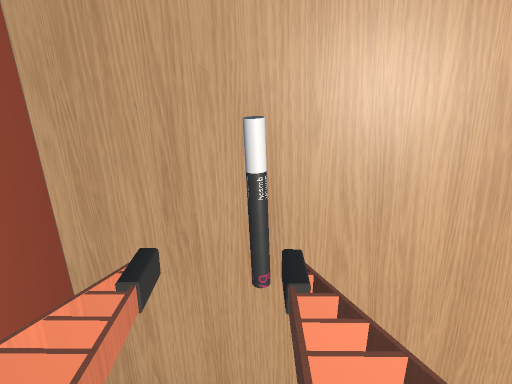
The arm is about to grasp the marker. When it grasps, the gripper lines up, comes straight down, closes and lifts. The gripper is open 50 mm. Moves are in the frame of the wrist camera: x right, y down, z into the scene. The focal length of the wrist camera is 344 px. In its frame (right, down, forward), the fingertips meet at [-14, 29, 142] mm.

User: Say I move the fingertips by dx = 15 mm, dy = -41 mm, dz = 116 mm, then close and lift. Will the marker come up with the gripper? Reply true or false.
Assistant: false

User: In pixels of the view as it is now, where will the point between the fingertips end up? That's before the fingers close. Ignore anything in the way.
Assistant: [256, 175]
